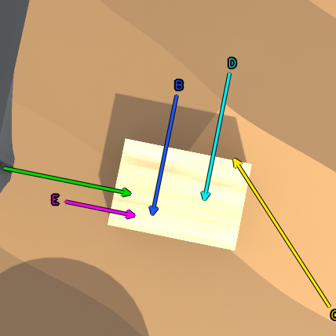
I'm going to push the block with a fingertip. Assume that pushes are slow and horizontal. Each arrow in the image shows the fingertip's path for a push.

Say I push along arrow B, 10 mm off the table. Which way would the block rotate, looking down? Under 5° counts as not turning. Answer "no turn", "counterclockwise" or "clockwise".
counterclockwise
